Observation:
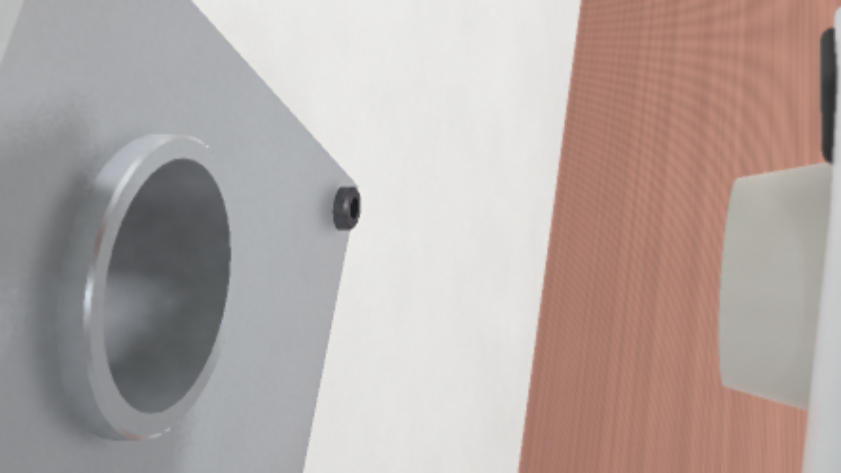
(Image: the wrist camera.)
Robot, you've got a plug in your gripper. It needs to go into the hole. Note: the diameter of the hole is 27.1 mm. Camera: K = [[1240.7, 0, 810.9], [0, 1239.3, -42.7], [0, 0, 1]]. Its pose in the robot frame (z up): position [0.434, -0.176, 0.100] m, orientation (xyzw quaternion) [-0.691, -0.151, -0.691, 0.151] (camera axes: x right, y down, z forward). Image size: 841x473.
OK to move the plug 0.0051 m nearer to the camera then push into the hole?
Not yet. That move goes the wrong way. Tilt the plug's rear end 3° toward the top of the picture and 3° further from the camera, pivoting on its leading end. Shift the plug 0.0051 m further from the camera. Then push it straight in.

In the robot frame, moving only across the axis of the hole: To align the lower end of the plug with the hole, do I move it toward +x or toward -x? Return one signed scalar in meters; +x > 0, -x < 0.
0.0050

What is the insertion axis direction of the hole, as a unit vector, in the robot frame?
[0.00, 0.00, -1.00]

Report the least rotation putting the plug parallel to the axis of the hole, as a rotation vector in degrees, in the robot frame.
[-3, 2, 0]

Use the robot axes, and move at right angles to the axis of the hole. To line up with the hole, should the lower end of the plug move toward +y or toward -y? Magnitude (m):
0.0006 m +y

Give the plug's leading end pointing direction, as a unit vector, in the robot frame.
[0.04, 0.05, -1.00]

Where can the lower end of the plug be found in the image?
(732, 280)

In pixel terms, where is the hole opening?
(173, 282)

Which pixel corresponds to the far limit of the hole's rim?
(229, 282)

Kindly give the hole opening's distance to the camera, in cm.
15.7 cm

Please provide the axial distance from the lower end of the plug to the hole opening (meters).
0.0617

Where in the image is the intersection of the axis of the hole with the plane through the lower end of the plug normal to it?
(735, 282)

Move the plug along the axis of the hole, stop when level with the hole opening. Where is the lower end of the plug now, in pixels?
(149, 280)

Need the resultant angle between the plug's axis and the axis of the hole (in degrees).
4
